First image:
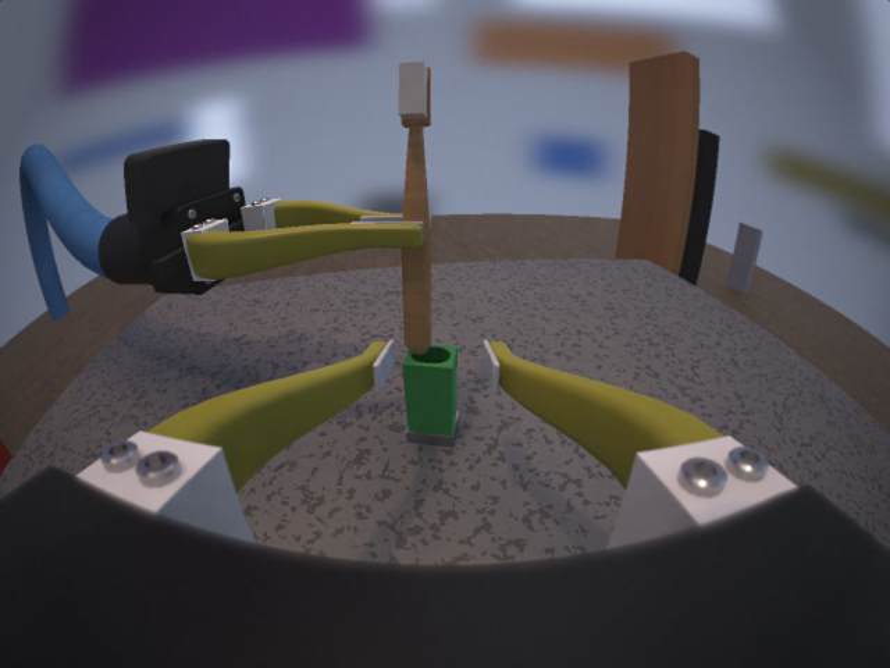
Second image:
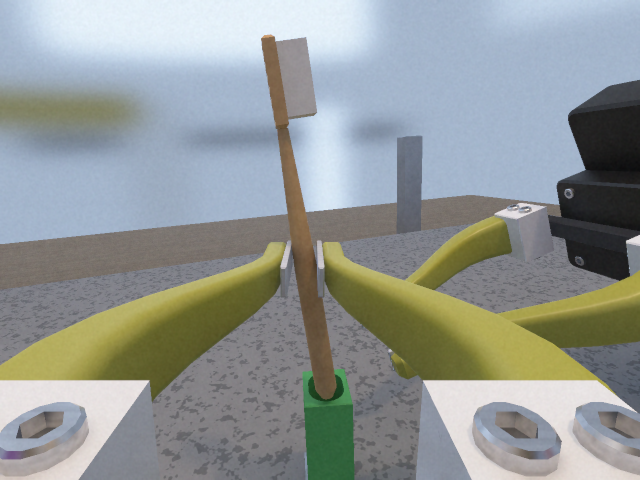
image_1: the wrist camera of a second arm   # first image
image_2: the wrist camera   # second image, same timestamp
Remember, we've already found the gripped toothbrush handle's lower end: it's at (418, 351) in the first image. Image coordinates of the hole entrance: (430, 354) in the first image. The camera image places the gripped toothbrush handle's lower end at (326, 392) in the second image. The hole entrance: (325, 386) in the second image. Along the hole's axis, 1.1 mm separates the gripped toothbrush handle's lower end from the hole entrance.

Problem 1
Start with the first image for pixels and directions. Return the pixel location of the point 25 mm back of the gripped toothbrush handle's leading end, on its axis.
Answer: (417, 297)
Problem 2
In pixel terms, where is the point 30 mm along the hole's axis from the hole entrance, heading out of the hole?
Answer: (428, 291)
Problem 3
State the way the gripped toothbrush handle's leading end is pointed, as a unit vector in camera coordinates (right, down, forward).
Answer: [-0.01, 0.92, 0.39]
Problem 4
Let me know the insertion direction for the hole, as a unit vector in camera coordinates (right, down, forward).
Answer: [0.01, 0.87, 0.49]
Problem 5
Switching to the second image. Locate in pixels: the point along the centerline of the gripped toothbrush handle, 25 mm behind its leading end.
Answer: (316, 331)
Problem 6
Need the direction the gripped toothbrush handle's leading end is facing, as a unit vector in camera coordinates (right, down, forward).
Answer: [0.15, 0.96, 0.22]
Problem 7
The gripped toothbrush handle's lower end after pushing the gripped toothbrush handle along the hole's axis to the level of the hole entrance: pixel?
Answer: (326, 395)
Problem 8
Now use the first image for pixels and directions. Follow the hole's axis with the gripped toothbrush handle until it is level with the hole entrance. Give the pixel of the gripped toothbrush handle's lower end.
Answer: (418, 353)
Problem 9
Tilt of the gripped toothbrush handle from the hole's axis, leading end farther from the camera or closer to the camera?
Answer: closer
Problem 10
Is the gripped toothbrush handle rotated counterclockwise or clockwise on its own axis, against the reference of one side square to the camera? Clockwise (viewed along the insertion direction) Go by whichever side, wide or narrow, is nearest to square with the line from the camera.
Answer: clockwise
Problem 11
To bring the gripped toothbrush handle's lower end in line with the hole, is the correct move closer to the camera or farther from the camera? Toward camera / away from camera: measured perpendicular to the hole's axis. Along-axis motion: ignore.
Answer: closer
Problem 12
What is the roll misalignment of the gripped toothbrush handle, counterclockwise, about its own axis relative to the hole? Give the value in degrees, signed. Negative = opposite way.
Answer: 3
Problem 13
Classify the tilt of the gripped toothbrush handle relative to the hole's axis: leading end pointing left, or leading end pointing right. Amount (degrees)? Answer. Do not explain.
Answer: 1° left
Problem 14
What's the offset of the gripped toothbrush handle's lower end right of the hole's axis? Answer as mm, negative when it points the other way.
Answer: -5.5
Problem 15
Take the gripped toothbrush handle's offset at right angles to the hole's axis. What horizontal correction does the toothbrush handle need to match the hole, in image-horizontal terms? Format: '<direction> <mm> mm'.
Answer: right 5.5 mm
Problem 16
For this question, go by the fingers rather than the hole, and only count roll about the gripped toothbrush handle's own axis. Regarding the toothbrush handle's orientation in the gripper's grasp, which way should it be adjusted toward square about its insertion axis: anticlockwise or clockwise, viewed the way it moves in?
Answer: Clockwise
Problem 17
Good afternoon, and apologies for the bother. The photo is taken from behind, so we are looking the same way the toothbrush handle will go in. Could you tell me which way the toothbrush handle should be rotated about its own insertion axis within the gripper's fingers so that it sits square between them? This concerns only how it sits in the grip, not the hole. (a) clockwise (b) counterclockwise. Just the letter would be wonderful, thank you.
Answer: a
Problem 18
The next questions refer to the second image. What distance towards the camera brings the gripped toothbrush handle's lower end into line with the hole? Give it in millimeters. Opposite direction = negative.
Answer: -5.6
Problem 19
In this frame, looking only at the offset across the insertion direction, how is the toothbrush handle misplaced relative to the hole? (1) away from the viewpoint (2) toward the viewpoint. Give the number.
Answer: 2
